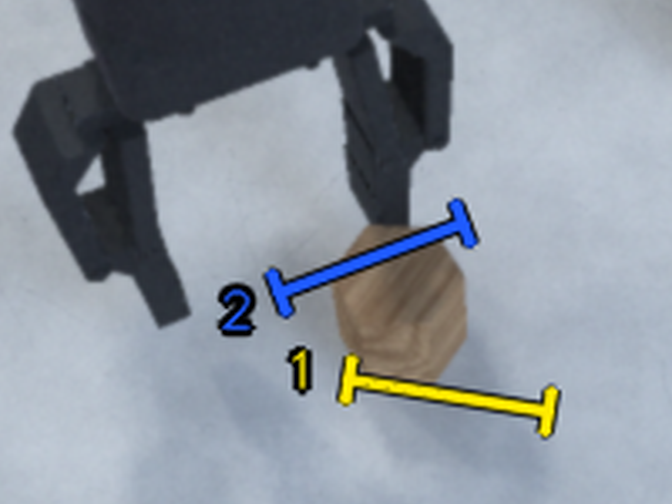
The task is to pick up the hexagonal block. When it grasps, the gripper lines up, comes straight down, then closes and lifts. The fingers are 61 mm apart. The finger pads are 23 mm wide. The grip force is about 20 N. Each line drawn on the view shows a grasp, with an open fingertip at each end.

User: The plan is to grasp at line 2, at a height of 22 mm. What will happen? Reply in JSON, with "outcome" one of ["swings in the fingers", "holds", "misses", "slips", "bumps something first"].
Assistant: {"outcome": "holds"}
